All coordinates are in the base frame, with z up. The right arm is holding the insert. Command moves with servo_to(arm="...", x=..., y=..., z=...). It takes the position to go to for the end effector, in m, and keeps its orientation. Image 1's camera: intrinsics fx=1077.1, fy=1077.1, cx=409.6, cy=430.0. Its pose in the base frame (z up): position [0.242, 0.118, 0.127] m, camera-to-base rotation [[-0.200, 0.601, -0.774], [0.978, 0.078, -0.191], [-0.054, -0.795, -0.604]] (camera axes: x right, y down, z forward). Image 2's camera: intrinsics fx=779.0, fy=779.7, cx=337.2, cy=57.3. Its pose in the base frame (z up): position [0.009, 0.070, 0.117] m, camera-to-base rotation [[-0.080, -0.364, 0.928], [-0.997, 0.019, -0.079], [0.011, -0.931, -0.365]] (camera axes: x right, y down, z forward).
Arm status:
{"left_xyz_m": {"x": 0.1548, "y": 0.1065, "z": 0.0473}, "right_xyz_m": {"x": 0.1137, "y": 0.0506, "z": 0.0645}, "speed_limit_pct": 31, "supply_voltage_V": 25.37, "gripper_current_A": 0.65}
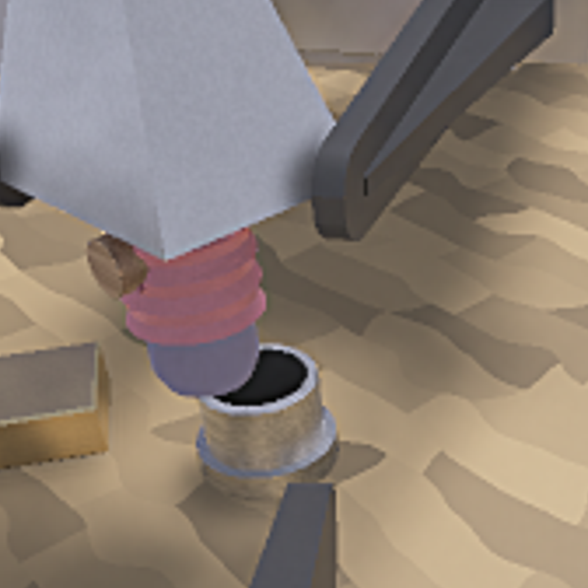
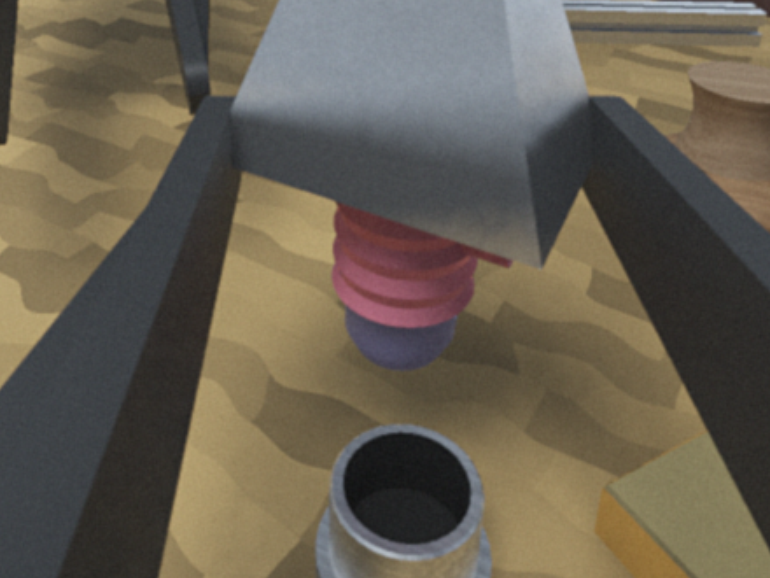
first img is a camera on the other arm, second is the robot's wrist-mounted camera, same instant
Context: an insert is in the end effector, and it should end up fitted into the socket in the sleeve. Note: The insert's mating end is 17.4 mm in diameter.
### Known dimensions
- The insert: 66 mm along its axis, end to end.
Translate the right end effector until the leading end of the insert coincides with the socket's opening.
servo_to(arm="right", x=0.0969, y=0.0515, z=0.0527)
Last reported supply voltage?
25.37 V
